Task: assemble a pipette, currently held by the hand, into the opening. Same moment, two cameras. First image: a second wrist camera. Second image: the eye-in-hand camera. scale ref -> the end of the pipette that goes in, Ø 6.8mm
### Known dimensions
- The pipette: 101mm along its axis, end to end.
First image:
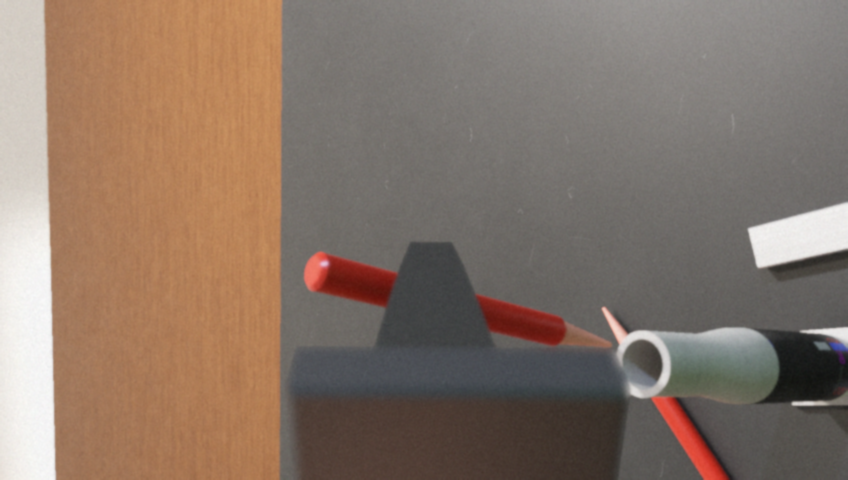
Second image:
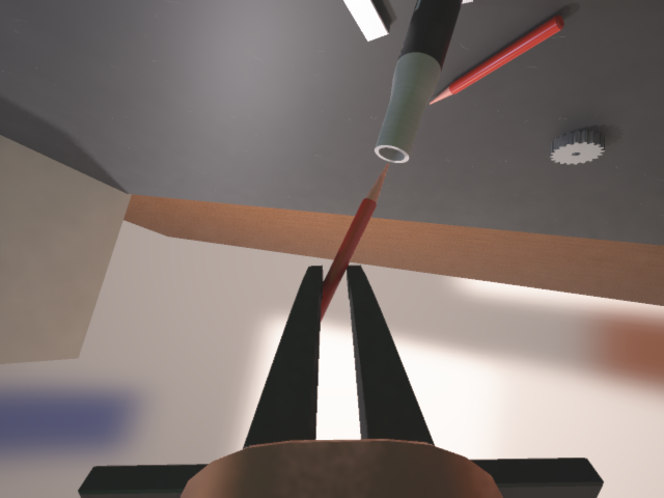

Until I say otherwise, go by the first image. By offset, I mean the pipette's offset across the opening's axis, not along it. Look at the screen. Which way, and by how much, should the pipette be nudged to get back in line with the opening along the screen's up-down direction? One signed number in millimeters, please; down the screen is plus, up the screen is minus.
+5.2 mm
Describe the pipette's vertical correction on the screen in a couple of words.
Move it down
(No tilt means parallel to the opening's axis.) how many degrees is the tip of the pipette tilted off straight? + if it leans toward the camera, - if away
-3°
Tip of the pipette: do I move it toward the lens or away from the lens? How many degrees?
Toward the lens, 3°
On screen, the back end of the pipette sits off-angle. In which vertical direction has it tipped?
Up
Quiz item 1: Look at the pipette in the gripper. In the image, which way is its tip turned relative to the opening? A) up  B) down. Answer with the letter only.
B
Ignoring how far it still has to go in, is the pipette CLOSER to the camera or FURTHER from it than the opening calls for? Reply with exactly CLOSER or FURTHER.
FURTHER
